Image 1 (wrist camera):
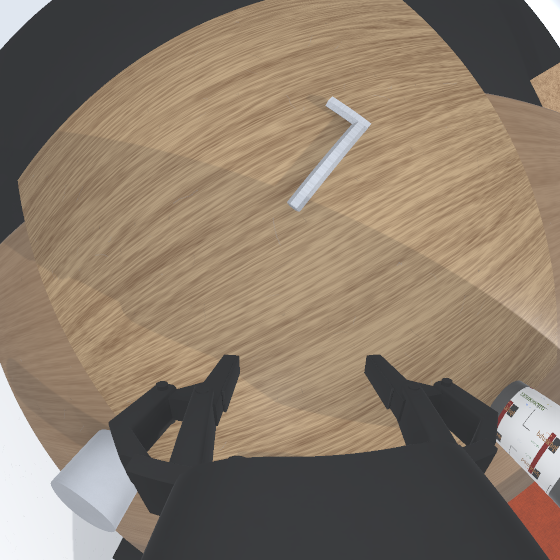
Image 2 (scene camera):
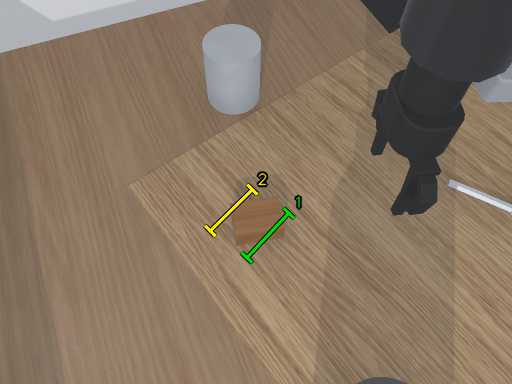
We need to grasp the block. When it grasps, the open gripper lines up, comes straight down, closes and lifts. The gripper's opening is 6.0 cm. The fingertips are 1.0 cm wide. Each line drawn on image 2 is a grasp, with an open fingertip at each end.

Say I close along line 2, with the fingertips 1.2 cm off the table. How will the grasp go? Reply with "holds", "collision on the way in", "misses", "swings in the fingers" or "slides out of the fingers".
slides out of the fingers
